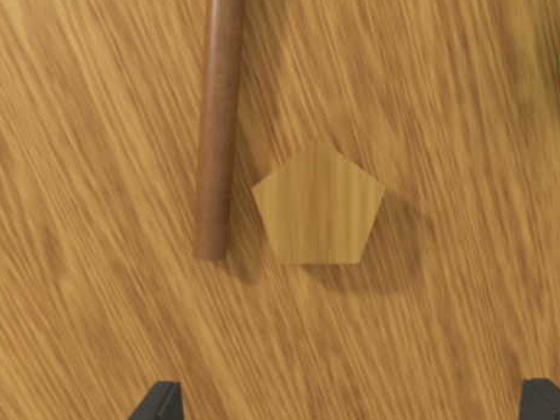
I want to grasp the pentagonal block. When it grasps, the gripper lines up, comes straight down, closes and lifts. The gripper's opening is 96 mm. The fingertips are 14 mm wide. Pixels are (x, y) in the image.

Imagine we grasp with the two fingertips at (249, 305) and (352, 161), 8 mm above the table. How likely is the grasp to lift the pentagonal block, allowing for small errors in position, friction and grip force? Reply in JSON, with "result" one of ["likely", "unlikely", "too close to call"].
{"result": "too close to call"}
